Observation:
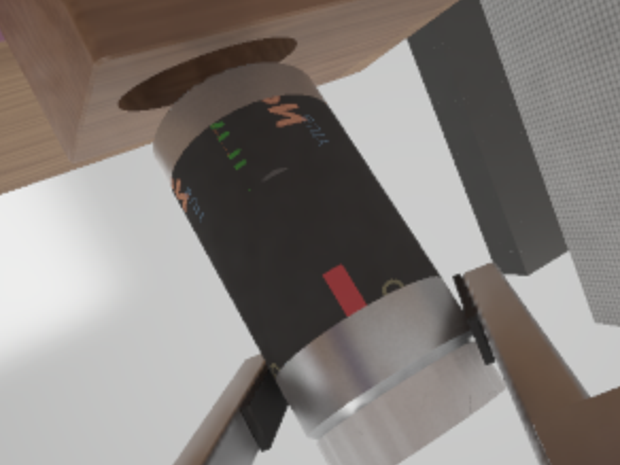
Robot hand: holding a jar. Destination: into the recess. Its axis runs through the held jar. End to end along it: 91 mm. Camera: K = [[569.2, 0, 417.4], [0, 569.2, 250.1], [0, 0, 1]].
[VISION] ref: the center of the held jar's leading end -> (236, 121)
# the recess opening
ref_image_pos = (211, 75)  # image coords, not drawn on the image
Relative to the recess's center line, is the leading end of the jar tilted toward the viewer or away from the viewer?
away

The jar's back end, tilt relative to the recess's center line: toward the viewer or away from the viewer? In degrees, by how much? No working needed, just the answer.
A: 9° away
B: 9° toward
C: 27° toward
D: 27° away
C

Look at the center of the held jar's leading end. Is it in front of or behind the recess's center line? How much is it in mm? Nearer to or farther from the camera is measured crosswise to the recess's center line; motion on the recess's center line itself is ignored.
Unclear from this view: probably between 5.0 mm in front and 6.0 mm behind. I'd look again from closer, or from another side.

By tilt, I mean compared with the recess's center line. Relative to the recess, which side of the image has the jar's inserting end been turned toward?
Left

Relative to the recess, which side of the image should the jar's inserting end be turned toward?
Right

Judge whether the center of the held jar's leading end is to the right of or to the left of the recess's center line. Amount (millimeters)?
right, 1.0 mm

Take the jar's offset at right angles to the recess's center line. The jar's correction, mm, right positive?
-1.0 mm
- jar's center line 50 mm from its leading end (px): (334, 283)
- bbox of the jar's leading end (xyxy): [158, 63, 306, 170]
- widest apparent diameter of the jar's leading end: 158 px
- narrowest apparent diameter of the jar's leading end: 92 px
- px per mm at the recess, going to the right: 4.1
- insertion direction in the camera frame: [-0.37, -0.91, -0.20]
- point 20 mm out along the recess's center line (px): (246, 151)
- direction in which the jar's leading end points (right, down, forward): [-0.53, -0.81, 0.23]
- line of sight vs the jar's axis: 57°
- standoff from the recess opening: 12.1 mm
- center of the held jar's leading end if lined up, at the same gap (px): (232, 122)
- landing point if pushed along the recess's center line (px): (215, 75)
